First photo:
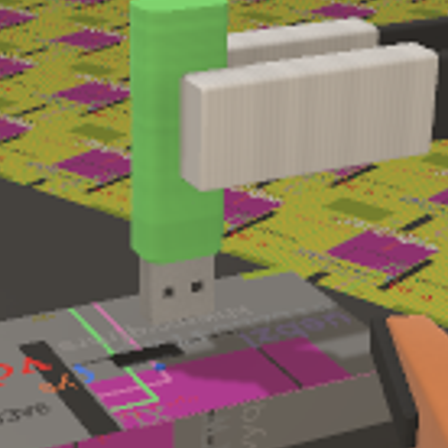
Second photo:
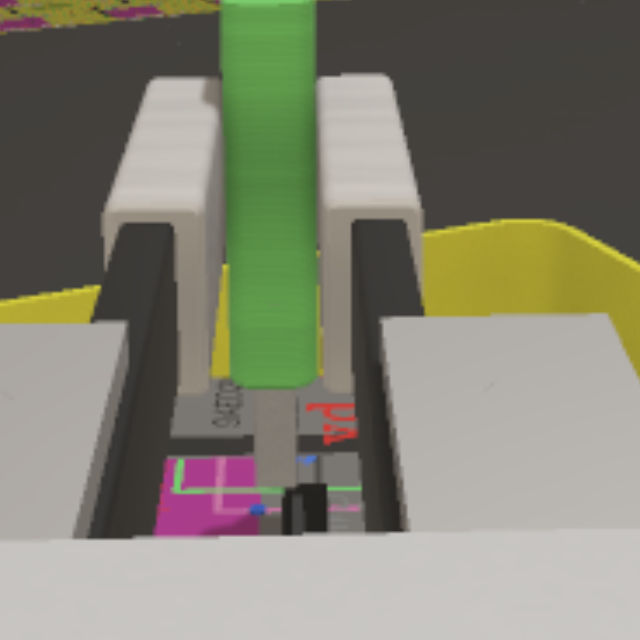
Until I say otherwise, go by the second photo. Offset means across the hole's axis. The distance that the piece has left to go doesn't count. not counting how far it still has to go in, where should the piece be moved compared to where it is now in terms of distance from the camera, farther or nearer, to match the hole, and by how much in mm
farther, 4.4 mm
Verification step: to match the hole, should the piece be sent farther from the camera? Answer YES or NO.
YES
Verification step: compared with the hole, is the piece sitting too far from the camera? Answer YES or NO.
NO
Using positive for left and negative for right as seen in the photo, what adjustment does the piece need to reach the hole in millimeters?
-3.1 mm
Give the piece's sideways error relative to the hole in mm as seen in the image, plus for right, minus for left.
-3.1 mm
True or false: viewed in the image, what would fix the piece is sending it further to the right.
True
